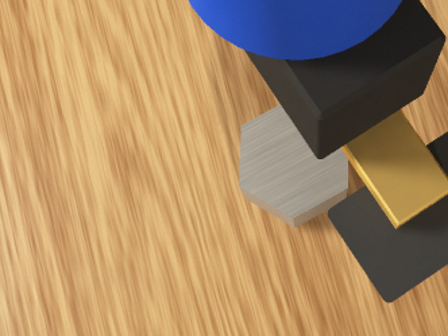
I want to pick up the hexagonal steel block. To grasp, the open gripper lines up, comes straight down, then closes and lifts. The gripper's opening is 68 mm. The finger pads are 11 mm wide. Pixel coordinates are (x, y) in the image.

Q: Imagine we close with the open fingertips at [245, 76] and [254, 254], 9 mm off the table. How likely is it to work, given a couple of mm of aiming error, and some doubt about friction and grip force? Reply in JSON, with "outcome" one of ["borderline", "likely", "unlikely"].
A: {"outcome": "borderline"}
